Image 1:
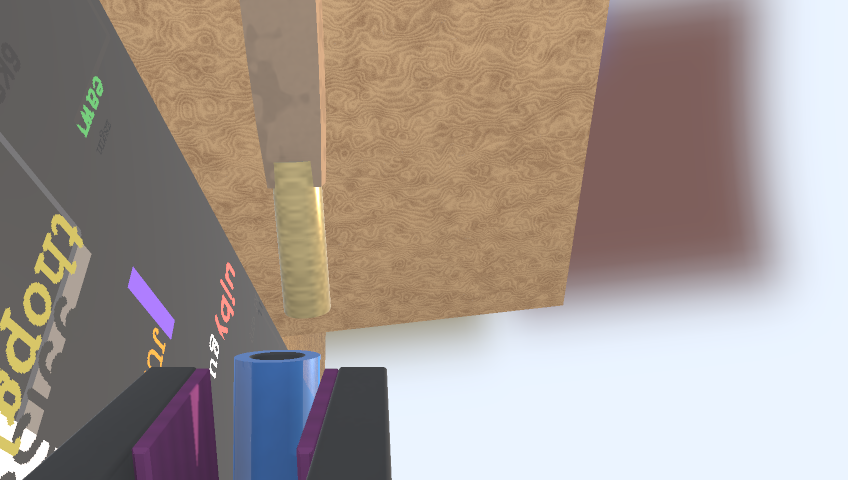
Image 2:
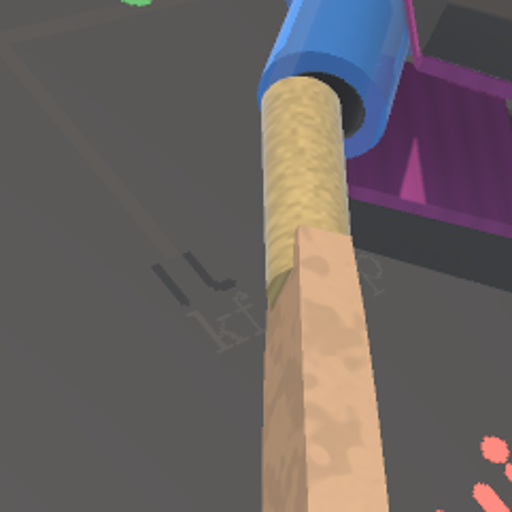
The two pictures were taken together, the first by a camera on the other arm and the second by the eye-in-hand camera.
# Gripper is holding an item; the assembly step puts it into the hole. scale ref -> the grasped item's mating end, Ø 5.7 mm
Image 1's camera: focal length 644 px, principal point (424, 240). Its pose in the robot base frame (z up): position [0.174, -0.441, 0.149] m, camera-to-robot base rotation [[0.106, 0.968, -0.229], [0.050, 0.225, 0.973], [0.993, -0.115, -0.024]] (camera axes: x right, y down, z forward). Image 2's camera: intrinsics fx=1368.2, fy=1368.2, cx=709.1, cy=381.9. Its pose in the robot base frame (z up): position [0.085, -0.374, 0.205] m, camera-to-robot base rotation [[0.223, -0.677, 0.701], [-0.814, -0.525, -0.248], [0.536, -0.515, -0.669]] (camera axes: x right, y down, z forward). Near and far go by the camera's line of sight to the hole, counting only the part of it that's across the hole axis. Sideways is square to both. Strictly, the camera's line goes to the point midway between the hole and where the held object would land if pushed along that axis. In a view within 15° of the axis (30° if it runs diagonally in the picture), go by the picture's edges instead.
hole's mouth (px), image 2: (322, 107)
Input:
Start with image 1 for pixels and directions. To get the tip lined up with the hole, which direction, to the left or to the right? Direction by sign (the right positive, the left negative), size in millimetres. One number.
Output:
-4
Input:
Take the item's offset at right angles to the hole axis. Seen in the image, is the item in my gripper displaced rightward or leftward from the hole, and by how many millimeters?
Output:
Rightward, 4 mm
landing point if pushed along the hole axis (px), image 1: (307, 353)
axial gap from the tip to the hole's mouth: 5 mm
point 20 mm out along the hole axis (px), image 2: (265, 271)
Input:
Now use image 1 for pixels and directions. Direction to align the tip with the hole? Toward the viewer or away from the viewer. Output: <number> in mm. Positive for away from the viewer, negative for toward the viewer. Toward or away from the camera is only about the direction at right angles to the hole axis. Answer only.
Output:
-1
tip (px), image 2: (301, 104)
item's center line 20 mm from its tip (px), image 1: (294, 146)
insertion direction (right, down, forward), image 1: [0.00, 1.00, -0.03]
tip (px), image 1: (307, 310)
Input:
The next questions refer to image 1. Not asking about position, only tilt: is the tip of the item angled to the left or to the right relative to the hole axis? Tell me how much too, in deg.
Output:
5.0° right
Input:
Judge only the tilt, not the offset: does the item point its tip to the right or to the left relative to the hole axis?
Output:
right
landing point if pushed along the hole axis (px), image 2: (315, 66)
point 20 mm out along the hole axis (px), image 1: (278, 189)
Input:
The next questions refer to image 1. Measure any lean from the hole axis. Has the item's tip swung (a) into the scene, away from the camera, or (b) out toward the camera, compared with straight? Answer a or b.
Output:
a
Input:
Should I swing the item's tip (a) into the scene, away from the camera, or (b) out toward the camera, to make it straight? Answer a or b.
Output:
b
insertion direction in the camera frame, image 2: [-0.01, -0.70, 0.71]
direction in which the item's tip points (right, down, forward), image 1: [0.04, 0.97, 0.23]
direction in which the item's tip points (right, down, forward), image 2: [-0.21, -0.80, 0.57]
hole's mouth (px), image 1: (277, 355)
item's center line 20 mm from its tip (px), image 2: (312, 310)
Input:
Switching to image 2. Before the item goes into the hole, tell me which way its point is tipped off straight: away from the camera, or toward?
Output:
Toward
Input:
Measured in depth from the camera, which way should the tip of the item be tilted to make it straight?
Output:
Away from the camera
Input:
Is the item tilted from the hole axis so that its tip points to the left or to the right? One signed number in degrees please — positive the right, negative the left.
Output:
-14.7
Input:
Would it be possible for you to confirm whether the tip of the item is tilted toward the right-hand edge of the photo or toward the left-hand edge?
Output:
It is tilted toward the left-hand edge.
